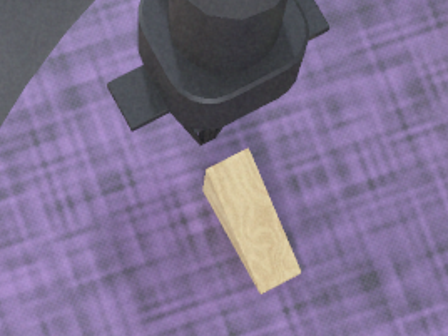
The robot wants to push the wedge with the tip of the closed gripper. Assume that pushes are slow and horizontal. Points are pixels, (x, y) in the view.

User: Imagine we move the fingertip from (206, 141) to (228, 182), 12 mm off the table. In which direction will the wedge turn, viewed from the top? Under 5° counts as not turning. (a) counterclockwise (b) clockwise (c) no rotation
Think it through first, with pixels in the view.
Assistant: In the view, it goes mostly down.
The center of mass is at (245, 210).
The push's line passes through the center of mass.
Pushing down, through the center of mass, slides it with almost no turn.
Answer: c
